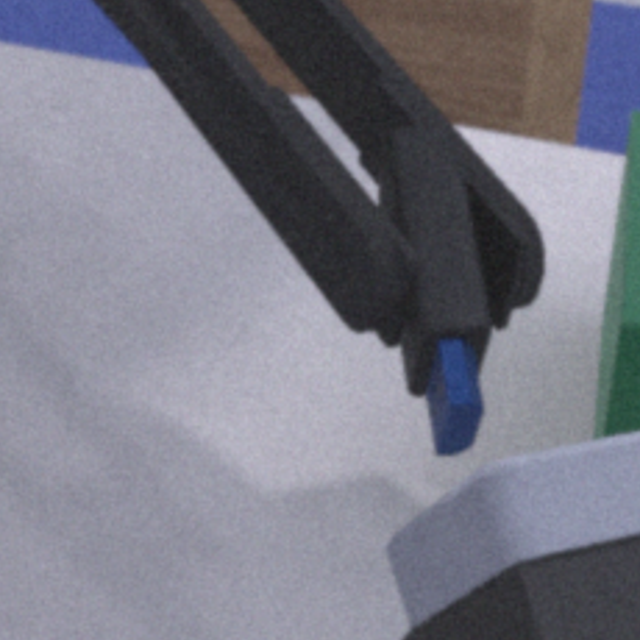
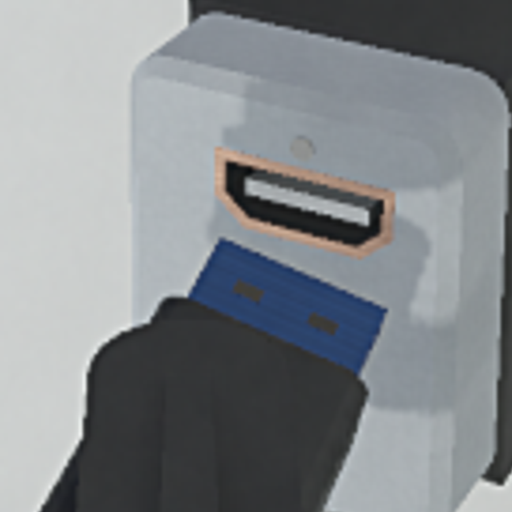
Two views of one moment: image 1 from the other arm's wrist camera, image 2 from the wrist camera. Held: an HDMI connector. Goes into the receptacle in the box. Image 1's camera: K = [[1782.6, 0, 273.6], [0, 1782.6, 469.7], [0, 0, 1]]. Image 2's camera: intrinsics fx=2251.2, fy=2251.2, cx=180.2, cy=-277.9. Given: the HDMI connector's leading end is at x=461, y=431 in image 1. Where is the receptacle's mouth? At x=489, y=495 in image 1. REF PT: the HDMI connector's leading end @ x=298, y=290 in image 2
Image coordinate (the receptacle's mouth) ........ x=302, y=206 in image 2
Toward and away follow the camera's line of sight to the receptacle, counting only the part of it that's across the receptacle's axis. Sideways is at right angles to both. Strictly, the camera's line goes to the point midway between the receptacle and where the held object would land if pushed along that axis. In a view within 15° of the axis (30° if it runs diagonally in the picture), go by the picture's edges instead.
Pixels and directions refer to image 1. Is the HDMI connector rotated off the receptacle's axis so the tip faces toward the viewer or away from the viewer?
Toward
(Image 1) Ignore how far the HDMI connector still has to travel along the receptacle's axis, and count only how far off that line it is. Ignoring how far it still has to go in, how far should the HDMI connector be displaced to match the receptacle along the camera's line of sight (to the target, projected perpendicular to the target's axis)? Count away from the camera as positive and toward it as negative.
-4.6 mm
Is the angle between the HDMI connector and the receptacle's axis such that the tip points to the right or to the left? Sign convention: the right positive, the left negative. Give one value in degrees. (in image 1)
-8
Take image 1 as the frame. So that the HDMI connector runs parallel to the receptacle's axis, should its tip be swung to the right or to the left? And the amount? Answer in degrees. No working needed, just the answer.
Right, 8°
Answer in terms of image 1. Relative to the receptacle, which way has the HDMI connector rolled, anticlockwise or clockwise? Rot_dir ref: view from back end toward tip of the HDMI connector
Clockwise
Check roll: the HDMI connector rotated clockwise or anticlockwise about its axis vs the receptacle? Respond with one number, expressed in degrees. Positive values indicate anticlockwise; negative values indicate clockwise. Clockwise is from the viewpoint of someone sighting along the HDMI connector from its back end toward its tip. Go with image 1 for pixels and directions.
-16
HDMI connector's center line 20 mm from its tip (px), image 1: x=435, y=289
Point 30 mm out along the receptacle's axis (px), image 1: x=411, y=264
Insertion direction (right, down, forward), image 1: [0.29, 0.93, -0.24]
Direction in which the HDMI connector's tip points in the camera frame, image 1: [0.12, 0.90, -0.42]
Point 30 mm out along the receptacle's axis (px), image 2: x=116, y=386
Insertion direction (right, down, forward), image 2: [0.49, -0.25, 0.84]
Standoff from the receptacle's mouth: 9.4 mm
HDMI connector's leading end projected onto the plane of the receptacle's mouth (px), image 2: x=349, y=237
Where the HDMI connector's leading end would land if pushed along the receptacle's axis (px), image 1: x=485, y=504
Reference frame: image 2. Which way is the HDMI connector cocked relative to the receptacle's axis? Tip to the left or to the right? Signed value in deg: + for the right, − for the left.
-12
